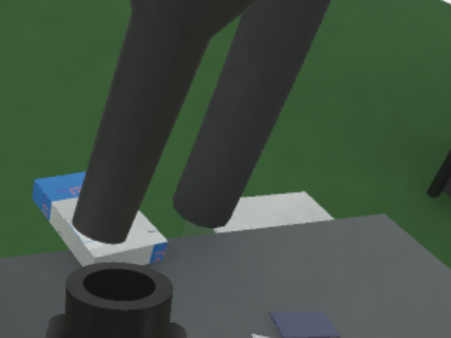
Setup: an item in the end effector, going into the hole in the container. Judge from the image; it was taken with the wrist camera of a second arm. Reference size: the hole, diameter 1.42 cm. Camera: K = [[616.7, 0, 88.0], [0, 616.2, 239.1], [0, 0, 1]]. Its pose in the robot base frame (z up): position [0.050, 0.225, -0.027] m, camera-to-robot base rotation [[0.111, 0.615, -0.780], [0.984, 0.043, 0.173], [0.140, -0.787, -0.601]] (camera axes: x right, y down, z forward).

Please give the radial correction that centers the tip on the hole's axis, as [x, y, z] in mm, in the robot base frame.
[-2.5, 4.8, -0.3]

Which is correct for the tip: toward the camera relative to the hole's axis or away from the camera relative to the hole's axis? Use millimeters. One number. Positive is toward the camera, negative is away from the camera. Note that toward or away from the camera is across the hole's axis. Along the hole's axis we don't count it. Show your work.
Tip at (99, 229), hole at (119, 284)
Gap along the axis ≈ 12.5 mm
Pushed straight in, it lands at (96, 290)
Its miss has a component of 7.8 px toward the camera
Scale that way ≈ 2.33 px/mm
Offset = 7.8 / 2.33 = 3.3 mm
Answer: 3.3

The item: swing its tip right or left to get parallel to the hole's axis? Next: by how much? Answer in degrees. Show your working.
Tip at (99, 229)
30 mm back along its center line: (155, 68)
If it were straight, that would be at (106, 58)
The difference has a component of 49.6 px right
At about 6.17 px/mm, that's 49.6 / 6.17 = 8.0 mm
Its rear end leans asin(8.0 / 30) = 15° that way, so its tip points left
Answer: Right, 15 deg

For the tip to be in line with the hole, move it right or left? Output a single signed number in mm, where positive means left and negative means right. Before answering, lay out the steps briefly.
Tip at (99, 229), hole at (119, 284)
Gap along the axis ≈ 12.5 mm
Pushed straight in, it lands at (96, 290)
Its miss has a component of 22.1 px left
Scale that way ≈ 5.21 px/mm
Offset = 22.1 / 5.21 = 4.2 mm
Answer: -4.2

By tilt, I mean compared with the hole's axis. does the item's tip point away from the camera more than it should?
yes

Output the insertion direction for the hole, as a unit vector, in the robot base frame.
[0.27, 0.07, -0.96]

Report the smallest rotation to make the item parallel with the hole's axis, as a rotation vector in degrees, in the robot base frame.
[14, -7, 3]

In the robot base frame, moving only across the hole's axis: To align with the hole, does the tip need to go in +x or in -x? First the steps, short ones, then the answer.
Move right ≈ 4.2 mm, along [0.17, 0.98, 0.12]
Move away from the camera ≈ 3.4 mm, along [-0.95, 0.19, -0.25]
x: 4.2 × 0.17 + 3.4 × -0.95 = -2.5 mm
Answer: -x

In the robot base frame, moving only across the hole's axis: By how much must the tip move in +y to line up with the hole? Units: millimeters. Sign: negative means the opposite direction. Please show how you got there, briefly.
Move right ≈ 4.2 mm, along [0.17, 0.98, 0.12]
Move away from the camera ≈ 3.4 mm, along [-0.95, 0.19, -0.25]
y: 4.2 × 0.98 + 3.4 × 0.19 = 4.8 mm
Answer: 4.8

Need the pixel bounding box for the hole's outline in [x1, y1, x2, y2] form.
[82, 268, 155, 301]

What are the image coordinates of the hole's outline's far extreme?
(119, 268)

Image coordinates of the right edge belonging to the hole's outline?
(155, 285)

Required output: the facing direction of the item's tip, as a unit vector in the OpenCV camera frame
[-0.29, 0.85, 0.43]

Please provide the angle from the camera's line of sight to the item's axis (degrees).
66 deg

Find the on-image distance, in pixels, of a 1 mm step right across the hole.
5.2

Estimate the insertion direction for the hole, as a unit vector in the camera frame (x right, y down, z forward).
[-0.03, 0.93, 0.38]
